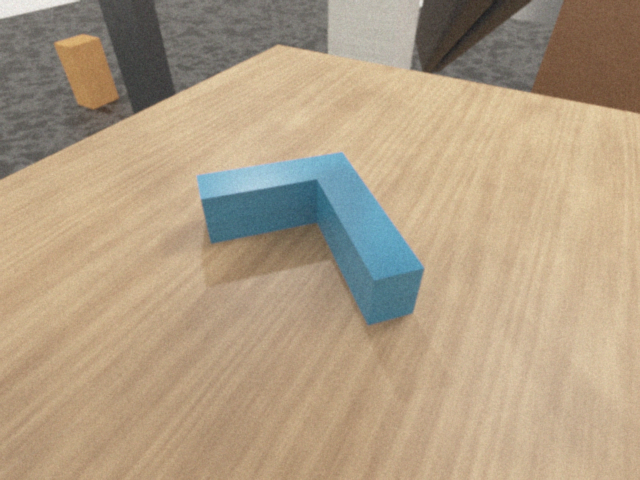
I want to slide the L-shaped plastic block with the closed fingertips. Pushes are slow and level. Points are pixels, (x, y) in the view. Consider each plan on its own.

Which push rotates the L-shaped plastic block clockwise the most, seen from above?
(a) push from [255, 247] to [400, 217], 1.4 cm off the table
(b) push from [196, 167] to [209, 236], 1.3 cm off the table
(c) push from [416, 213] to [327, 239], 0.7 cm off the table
(c)

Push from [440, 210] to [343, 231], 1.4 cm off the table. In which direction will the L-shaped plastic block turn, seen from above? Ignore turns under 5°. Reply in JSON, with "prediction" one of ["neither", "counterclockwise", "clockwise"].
{"prediction": "clockwise"}

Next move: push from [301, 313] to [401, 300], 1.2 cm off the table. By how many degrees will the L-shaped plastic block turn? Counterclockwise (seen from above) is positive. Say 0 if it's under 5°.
14
